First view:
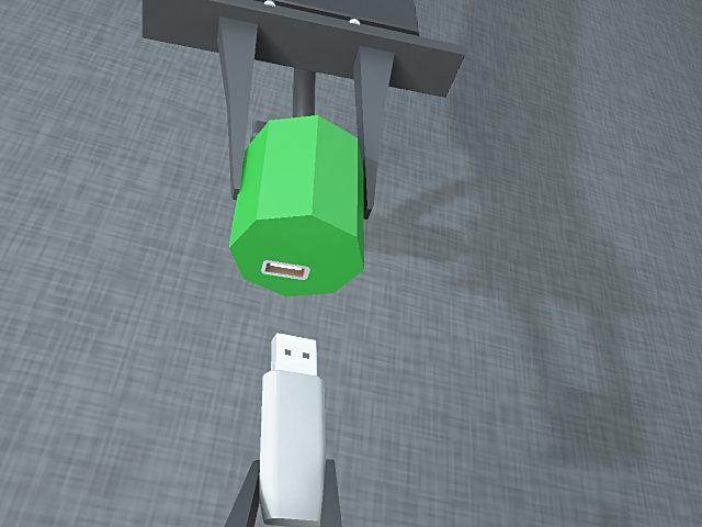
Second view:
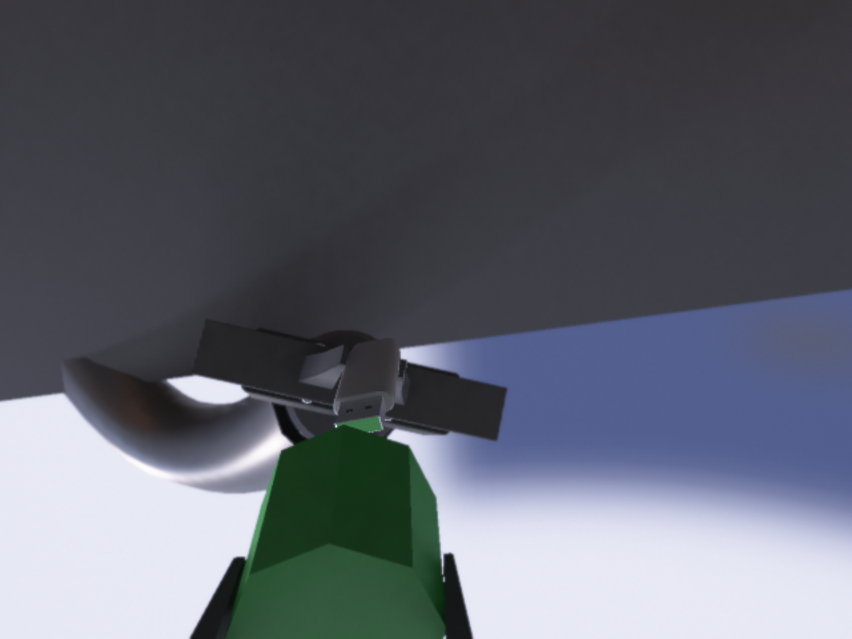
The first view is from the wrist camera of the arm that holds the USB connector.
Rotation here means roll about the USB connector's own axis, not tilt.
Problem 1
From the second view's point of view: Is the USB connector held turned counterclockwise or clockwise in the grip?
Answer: Counterclockwise
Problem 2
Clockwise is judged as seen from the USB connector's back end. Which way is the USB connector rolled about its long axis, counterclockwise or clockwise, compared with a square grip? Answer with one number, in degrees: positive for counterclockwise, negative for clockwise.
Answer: -27
